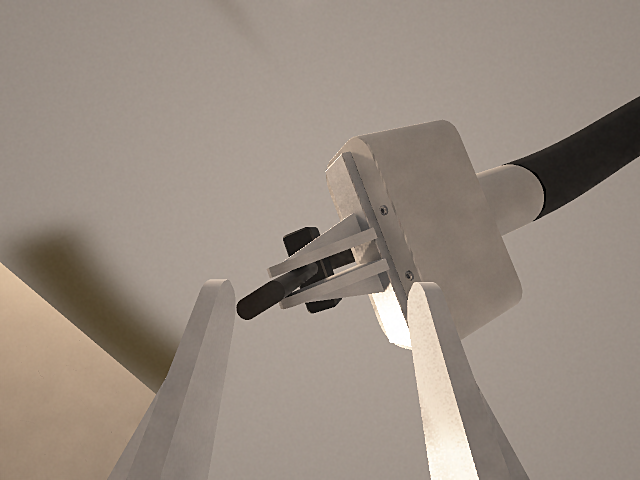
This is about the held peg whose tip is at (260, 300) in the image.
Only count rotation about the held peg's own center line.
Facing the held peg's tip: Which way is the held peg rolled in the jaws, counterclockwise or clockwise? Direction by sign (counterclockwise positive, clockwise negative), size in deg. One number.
12
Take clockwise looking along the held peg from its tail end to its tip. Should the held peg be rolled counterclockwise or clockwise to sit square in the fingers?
Counterclockwise
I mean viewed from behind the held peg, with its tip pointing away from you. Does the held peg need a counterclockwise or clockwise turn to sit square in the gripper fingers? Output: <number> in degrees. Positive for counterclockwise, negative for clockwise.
12
